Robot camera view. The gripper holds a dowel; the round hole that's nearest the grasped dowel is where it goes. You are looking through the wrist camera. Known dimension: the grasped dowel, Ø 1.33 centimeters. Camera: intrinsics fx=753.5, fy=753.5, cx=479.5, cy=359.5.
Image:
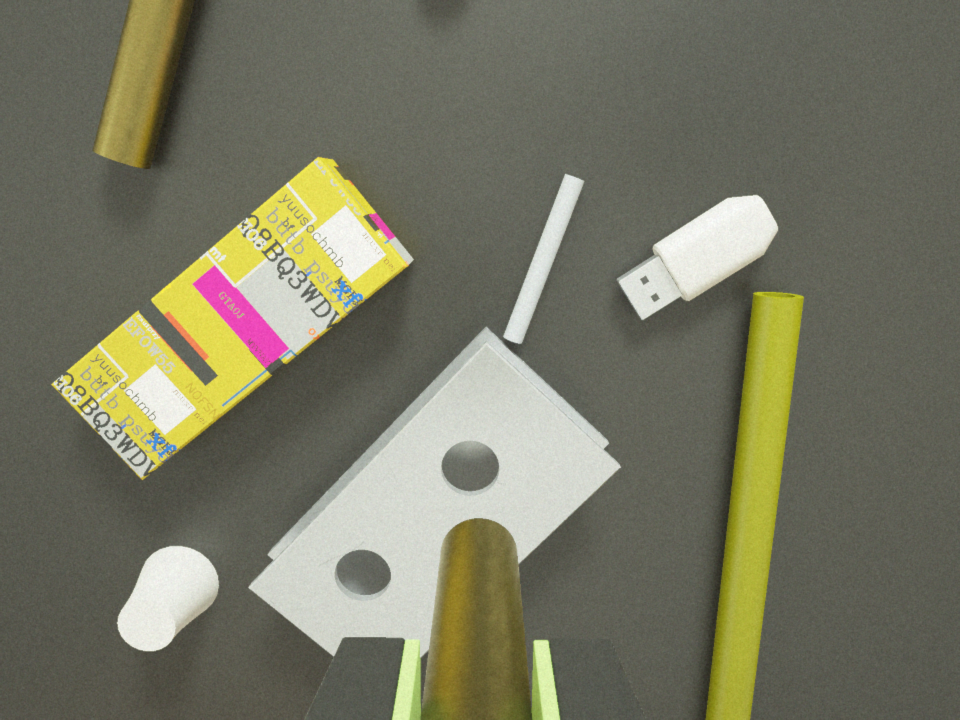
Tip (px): (478, 553)
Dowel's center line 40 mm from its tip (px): (476, 710)
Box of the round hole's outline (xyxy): [441, 440, 499, 495]
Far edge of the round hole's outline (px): (469, 495)
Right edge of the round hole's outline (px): (499, 469)
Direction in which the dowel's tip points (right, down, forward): [0.01, -0.22, 0.97]
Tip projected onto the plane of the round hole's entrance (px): (479, 442)
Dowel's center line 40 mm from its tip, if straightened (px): (477, 710)
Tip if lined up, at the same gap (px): (465, 589)
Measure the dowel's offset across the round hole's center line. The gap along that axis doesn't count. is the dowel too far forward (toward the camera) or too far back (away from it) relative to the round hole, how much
too far forward, 6.8 mm
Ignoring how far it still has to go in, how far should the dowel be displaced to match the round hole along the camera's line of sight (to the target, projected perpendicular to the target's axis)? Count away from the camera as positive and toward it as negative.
+6.8 mm
